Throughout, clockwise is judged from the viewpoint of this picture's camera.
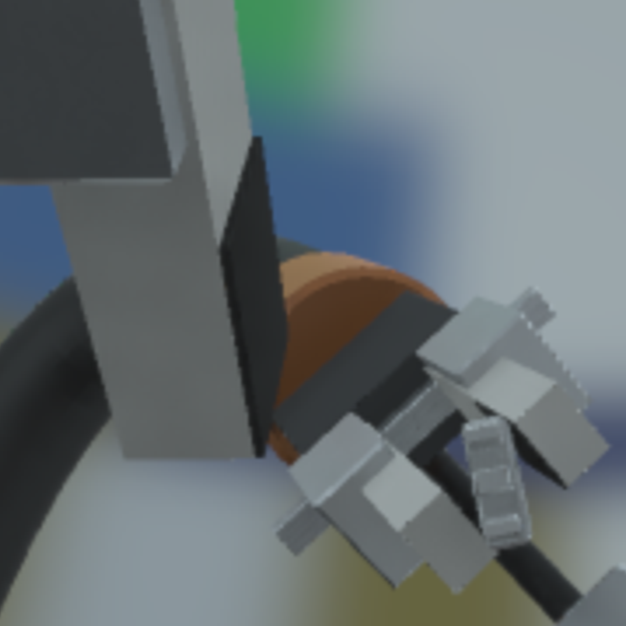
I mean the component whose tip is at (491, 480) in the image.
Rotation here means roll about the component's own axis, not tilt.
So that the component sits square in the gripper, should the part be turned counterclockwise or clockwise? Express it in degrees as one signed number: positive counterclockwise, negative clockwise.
31.5

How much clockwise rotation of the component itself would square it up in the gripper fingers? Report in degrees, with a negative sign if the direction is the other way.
-31.5
